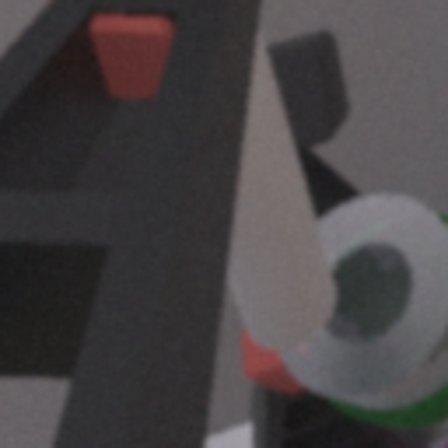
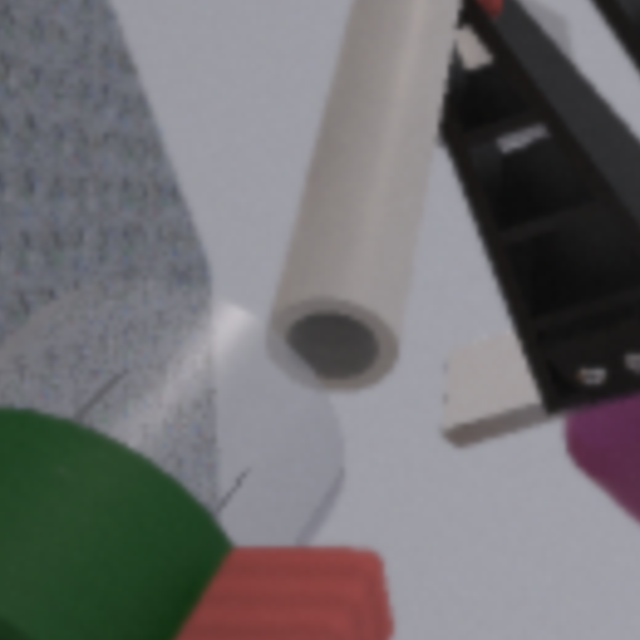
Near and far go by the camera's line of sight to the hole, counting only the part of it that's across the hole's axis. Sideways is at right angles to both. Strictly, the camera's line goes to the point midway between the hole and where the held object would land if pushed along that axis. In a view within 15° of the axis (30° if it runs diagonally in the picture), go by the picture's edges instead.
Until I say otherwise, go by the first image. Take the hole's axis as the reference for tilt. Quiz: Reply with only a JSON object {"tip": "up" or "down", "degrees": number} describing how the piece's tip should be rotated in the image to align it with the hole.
{"tip": "up", "degrees": 16.4}

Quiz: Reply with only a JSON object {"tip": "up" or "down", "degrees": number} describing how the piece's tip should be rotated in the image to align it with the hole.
{"tip": "up", "degrees": 16.4}

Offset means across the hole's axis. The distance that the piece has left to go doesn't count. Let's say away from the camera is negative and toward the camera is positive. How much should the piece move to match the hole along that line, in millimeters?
+2.0 mm

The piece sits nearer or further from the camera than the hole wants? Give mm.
Further, 2.0 mm.

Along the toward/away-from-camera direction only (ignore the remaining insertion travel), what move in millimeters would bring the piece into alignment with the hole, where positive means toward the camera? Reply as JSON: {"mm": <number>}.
{"mm": 2.0}

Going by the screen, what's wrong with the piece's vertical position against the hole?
It's low
